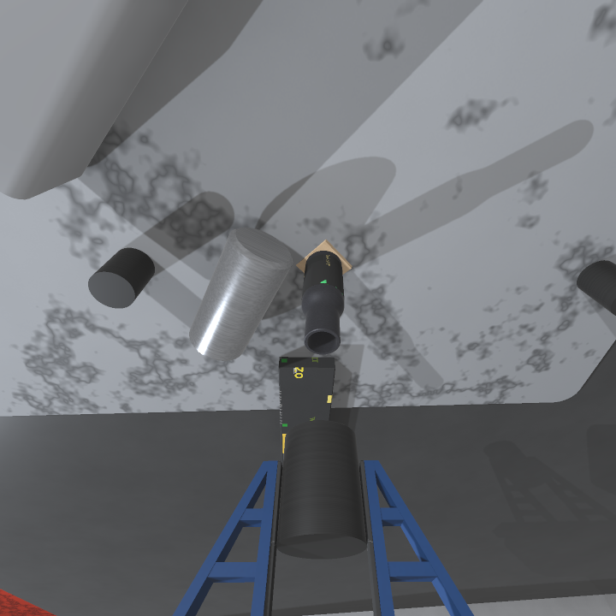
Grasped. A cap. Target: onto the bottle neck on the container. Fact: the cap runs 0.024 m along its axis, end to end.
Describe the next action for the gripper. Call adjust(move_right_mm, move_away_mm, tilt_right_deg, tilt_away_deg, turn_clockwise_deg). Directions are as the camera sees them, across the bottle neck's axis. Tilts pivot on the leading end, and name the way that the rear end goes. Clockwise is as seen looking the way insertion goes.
adjust(-0.1, 4.6, -2, -2, 0)
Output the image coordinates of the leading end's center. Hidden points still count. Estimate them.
(320, 438)
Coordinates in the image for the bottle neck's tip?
(322, 342)
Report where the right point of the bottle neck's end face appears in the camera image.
(340, 342)
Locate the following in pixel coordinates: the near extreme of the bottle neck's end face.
(322, 329)
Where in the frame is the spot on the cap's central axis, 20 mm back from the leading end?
(321, 525)
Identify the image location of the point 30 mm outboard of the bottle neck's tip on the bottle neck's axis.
(320, 413)
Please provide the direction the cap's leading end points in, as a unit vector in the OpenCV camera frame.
[0.00, -0.64, 0.76]
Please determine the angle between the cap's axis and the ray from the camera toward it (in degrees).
63°
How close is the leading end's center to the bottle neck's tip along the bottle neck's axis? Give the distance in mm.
40.8 mm
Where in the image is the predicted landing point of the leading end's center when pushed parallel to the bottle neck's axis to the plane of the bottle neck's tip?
(322, 333)
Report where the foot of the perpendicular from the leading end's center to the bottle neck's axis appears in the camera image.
(320, 447)
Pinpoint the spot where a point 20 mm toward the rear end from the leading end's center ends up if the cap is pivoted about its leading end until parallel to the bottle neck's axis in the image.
(318, 524)
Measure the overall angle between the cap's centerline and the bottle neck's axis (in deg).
2°
